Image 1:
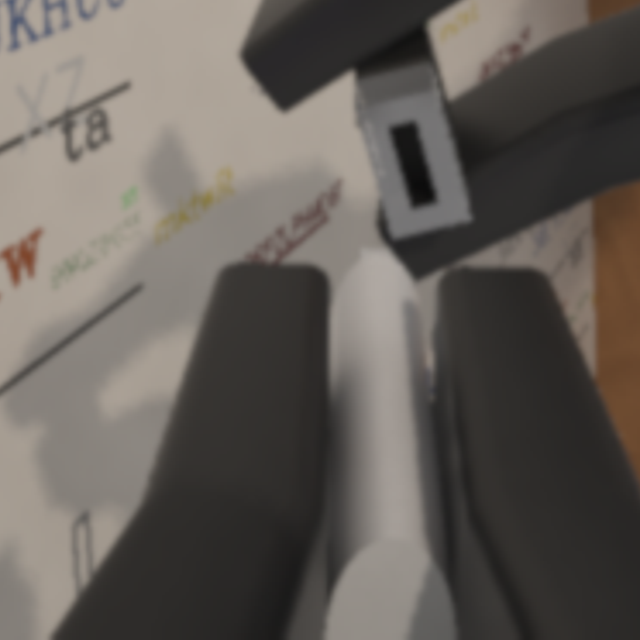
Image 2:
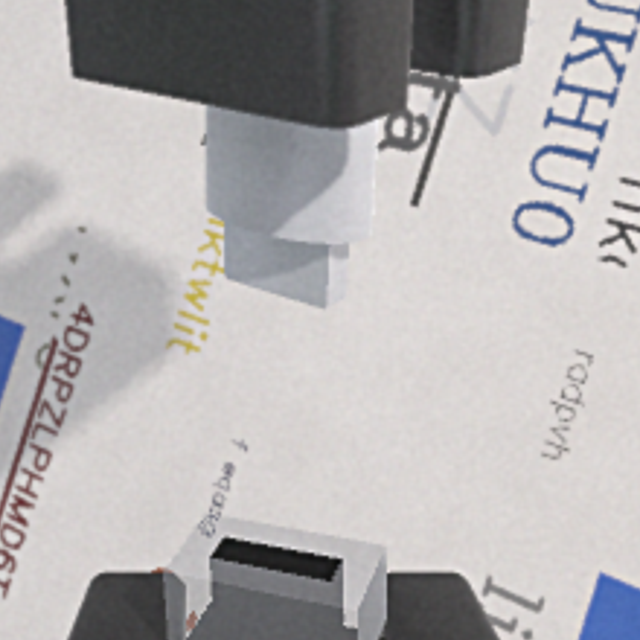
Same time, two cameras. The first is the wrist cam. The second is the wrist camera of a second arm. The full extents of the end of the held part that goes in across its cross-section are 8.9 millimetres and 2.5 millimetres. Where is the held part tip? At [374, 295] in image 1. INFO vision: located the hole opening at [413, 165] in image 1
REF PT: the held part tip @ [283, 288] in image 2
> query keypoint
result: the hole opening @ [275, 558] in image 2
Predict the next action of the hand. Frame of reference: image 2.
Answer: Swing the held part's back end 3° left, pivoting on its leading end. Twist it 16° counterclockwise, as seen from its back end. Move the held part 1 mm left and 4 mm towards the camera. Then push it straight in.
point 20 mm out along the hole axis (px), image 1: [427, 285]
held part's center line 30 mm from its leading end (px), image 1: [386, 556]
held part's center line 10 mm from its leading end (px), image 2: [287, 153]
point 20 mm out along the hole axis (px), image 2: [266, 301]
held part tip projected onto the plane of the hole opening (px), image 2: [291, 523]
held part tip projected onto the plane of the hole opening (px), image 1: [369, 179]

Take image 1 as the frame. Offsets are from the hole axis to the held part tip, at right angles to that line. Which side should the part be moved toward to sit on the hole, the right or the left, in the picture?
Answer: right

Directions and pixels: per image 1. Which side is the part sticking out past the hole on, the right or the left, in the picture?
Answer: left
